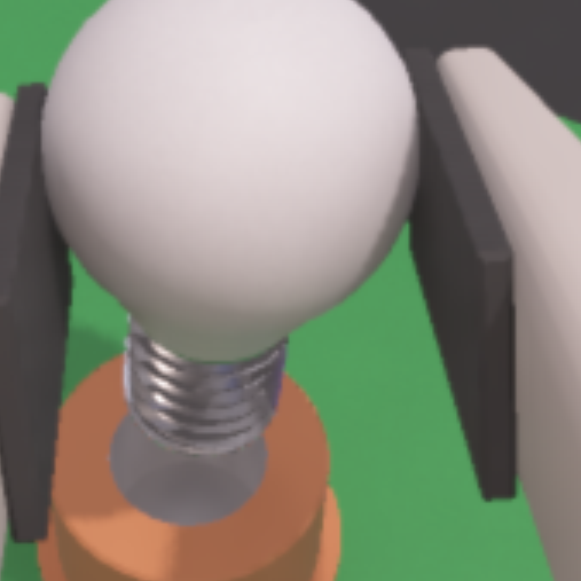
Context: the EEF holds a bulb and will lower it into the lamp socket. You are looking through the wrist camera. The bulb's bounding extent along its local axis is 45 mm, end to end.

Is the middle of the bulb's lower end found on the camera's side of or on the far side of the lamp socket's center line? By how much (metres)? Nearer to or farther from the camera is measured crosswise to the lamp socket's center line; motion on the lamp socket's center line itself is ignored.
0.0011 m to the far side
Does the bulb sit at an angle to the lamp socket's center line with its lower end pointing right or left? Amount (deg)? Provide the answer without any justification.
4.3 degrees left
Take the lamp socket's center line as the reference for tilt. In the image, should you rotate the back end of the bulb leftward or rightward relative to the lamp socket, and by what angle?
Leftward, 4.3°
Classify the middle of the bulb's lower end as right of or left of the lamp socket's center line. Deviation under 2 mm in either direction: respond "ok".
ok
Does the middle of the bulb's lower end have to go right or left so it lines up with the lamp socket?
Left
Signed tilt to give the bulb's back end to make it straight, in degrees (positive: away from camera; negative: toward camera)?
-5.5°
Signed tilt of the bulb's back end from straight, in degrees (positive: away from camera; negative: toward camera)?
+5.5°
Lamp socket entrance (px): [188, 454]
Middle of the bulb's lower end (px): [200, 397]
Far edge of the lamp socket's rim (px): [188, 387]
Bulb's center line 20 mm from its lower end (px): [218, 246]
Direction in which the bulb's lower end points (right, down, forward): [-0.09, 0.66, 0.75]
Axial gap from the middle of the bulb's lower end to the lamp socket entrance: 0.0083 m
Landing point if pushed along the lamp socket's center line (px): [200, 444]
